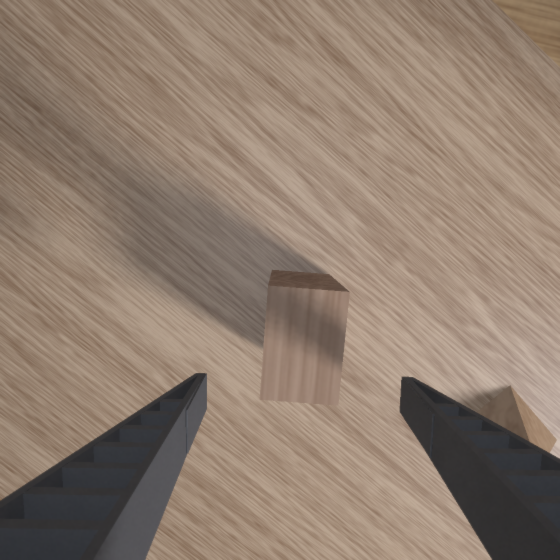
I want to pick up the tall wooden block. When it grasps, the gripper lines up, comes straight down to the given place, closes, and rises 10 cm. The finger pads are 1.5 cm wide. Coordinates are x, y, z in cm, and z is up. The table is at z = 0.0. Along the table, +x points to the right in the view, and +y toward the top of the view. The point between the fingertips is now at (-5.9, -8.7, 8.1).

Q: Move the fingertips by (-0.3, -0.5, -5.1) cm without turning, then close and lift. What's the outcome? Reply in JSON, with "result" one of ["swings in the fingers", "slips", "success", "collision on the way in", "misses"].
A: {"result": "success"}

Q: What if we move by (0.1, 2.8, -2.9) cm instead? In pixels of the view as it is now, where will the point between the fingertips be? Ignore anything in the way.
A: (301, 308)

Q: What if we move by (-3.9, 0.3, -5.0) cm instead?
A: (223, 347)

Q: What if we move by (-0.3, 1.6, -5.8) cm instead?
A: (292, 320)

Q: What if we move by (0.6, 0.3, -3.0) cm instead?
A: (311, 359)
